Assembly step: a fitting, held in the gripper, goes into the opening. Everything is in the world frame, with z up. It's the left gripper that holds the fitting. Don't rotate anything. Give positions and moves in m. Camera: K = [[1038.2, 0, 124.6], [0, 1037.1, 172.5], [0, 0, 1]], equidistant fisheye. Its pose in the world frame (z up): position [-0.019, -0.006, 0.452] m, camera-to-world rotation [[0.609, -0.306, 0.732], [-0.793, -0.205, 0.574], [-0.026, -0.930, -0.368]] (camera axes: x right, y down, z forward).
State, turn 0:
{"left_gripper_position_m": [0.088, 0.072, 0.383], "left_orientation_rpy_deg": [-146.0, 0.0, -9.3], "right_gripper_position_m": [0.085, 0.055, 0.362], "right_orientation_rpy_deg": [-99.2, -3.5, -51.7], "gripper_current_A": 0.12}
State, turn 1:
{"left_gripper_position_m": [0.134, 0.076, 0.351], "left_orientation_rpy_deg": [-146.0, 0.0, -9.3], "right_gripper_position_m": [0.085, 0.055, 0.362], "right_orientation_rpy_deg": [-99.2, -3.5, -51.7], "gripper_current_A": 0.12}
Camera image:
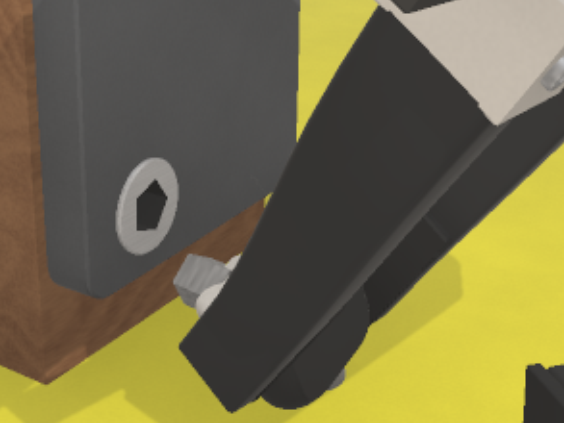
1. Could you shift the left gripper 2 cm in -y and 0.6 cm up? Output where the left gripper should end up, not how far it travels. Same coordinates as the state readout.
[0.134, 0.056, 0.357]

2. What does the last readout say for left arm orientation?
[-146.0, 0.0, -9.3]

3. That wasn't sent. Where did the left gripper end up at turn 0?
[0.088, 0.072, 0.383]
